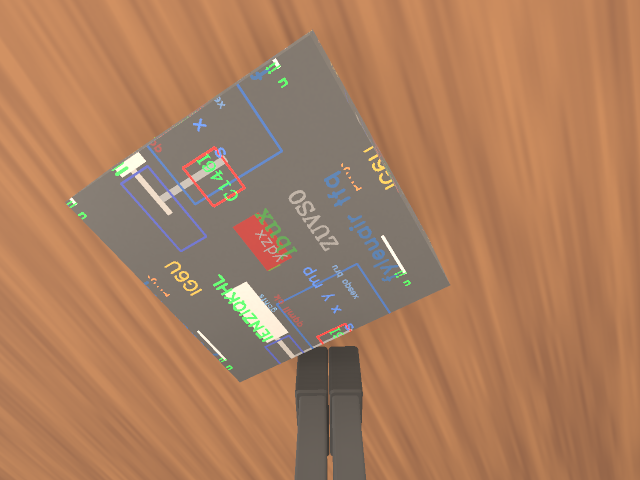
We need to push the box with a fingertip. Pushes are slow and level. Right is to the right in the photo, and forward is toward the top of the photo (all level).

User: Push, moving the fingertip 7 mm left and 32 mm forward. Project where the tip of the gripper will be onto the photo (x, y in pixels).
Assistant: [302, 287]

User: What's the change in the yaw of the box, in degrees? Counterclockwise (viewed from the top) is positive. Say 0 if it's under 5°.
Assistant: 0

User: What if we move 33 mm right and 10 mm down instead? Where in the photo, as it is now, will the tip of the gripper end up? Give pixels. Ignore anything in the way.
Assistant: [434, 353]

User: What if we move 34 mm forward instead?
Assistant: [329, 280]
